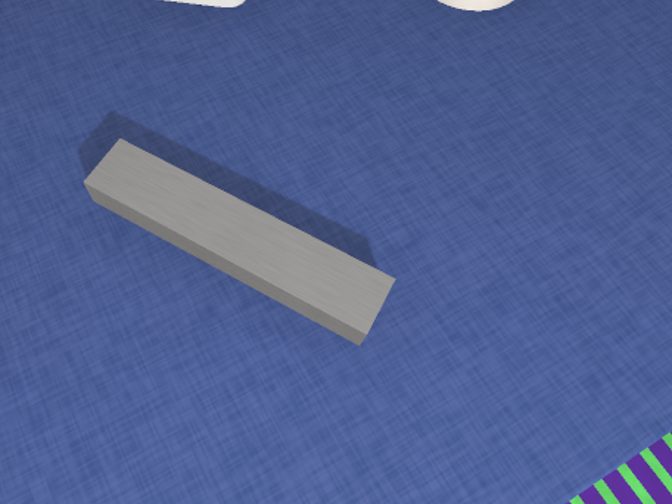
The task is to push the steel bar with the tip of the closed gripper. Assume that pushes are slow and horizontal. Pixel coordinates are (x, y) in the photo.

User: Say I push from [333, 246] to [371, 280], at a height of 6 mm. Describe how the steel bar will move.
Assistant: It slides along with almost no turn.
